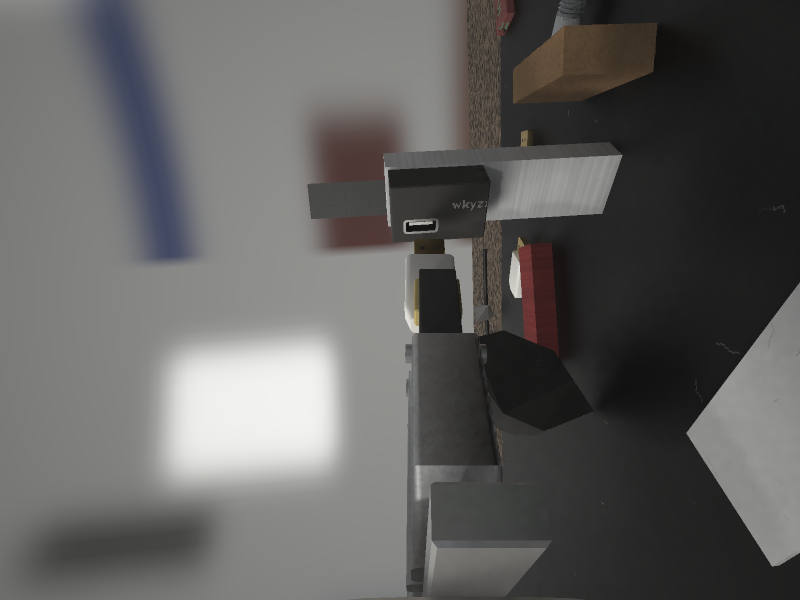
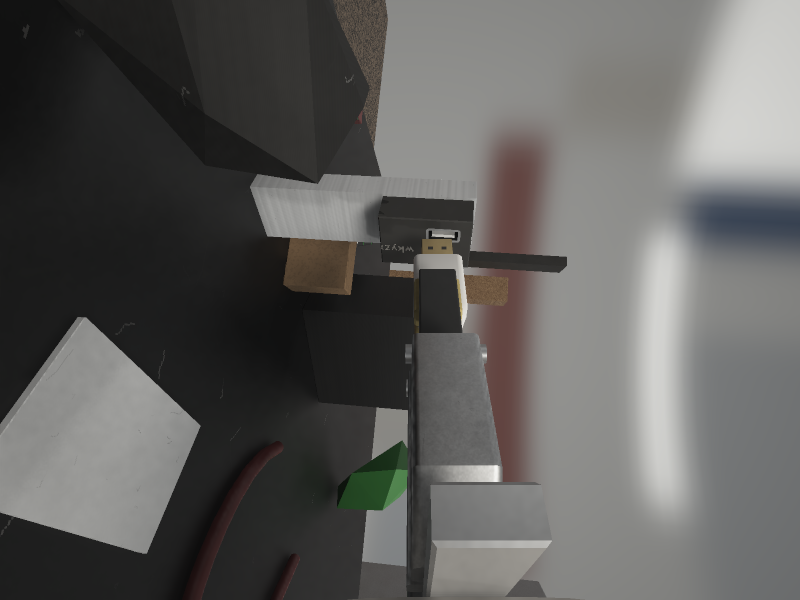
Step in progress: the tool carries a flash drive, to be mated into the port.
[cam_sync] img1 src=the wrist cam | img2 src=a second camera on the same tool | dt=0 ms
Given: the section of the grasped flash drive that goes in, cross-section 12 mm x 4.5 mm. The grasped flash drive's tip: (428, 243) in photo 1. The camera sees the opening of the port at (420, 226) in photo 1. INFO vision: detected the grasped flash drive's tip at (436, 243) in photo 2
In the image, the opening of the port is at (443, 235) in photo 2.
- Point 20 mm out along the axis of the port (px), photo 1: (426, 256)
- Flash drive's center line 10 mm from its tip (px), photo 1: (429, 259)
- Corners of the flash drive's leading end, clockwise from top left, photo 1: (414, 238), (444, 238), (443, 247), (414, 247)
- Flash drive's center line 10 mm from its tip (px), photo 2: (437, 259)
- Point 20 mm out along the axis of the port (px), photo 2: (440, 269)
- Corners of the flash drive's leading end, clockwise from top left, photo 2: (421, 238), (451, 238), (451, 247), (421, 247)
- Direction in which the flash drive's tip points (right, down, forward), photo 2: [0.00, -0.72, 0.69]
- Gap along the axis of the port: 8.1 mm
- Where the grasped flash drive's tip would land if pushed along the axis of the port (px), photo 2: (437, 230)
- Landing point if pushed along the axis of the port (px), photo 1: (426, 231)
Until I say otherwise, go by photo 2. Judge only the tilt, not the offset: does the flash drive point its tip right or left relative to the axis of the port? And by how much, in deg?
Left, 5.5°
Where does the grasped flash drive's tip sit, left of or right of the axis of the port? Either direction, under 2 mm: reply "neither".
Left
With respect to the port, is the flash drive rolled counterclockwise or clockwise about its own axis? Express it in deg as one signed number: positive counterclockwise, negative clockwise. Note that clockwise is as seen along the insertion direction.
-0.3
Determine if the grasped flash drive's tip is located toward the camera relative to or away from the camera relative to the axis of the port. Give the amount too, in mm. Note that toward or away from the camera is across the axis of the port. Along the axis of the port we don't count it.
Toward, 2.7 mm
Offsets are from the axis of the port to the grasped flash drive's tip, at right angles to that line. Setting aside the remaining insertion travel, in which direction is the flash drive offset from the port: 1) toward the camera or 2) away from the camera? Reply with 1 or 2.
1
